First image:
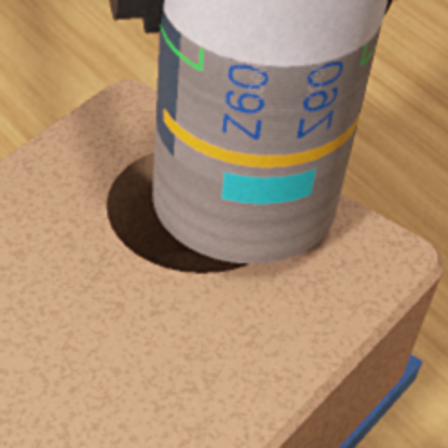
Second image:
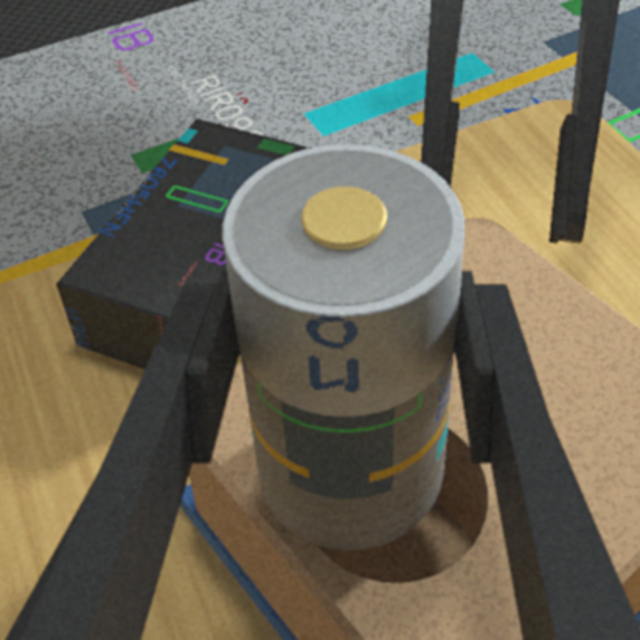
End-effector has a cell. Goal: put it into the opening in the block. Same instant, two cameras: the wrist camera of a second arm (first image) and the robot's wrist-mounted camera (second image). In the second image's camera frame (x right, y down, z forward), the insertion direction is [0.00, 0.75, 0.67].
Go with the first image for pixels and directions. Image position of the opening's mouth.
(197, 206)
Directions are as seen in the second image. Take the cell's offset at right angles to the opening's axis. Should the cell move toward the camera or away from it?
toward
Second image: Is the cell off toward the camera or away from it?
away
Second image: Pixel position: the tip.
(351, 462)
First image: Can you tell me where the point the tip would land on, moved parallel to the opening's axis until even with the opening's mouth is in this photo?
(242, 215)
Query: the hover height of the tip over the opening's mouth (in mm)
4.1 mm
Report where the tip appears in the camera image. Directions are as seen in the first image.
(244, 198)
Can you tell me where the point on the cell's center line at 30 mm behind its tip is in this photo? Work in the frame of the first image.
(265, 50)
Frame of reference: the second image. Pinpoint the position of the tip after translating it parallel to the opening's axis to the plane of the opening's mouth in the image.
(351, 474)
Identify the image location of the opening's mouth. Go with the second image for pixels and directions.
(394, 491)
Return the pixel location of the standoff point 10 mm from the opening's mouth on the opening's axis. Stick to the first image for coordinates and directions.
(201, 163)
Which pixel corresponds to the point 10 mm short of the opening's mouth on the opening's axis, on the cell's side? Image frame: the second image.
(395, 460)
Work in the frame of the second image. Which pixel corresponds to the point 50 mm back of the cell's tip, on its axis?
(345, 274)
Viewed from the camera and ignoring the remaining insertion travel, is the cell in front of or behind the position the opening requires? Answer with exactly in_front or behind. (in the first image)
in_front
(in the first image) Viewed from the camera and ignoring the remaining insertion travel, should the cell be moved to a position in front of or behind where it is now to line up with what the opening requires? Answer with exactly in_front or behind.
behind
